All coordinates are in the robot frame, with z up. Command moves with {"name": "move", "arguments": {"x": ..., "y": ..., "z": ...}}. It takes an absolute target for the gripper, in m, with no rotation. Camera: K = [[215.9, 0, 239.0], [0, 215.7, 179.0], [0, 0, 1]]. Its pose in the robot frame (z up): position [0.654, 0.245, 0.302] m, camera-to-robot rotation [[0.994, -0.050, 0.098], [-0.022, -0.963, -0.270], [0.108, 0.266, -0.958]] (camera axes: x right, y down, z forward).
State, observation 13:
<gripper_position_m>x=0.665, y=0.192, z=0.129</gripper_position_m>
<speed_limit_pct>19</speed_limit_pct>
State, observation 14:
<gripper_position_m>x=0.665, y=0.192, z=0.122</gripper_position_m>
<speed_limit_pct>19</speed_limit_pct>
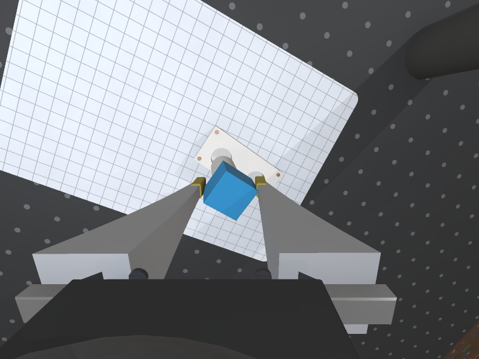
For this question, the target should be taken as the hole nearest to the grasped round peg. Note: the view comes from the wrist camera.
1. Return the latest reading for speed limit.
19%
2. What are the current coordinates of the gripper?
x=0.665, y=0.192, z=0.122
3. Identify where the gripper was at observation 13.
x=0.665, y=0.192, z=0.129
